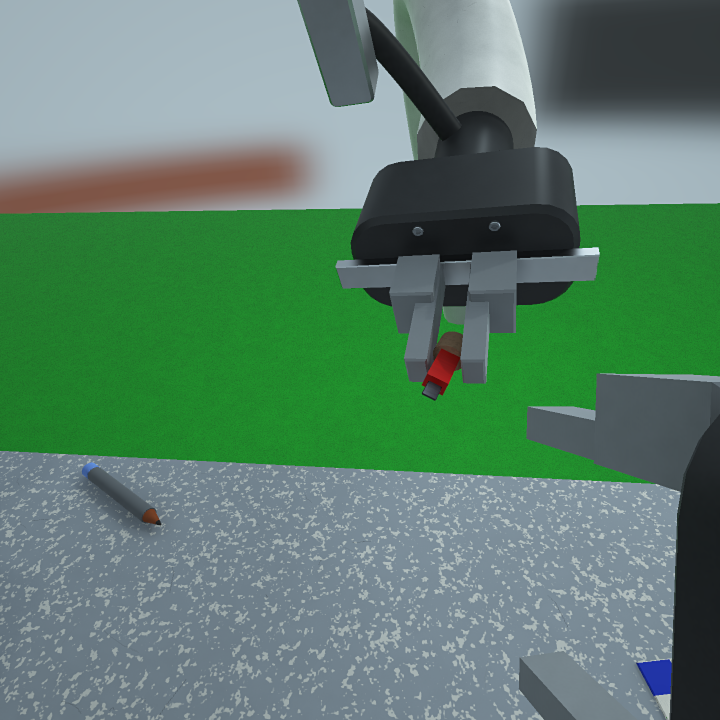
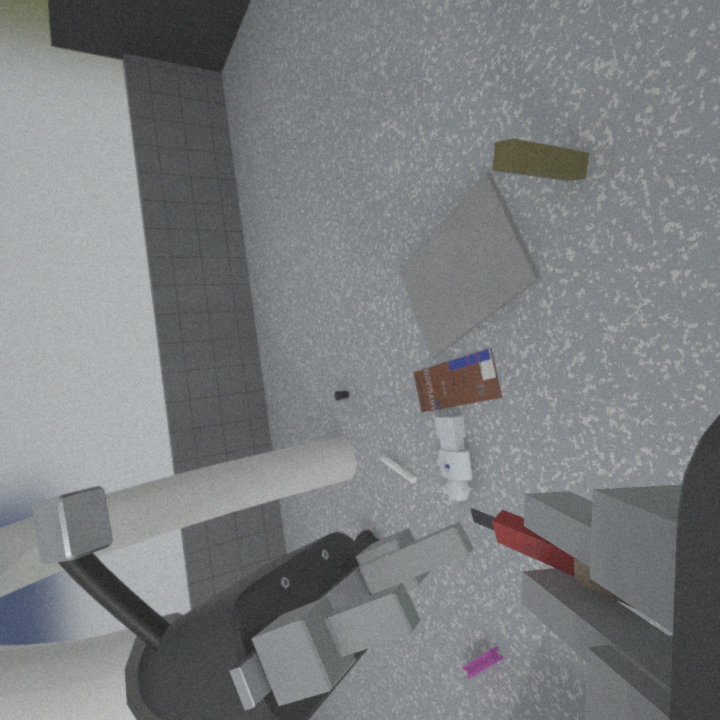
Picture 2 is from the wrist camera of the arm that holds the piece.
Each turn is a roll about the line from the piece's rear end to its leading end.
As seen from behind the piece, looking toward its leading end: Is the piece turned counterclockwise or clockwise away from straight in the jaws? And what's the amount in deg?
26° counterclockwise
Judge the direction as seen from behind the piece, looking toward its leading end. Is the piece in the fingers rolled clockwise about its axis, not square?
no
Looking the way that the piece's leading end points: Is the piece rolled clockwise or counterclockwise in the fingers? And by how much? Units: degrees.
26° counterclockwise
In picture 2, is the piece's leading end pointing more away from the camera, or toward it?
away
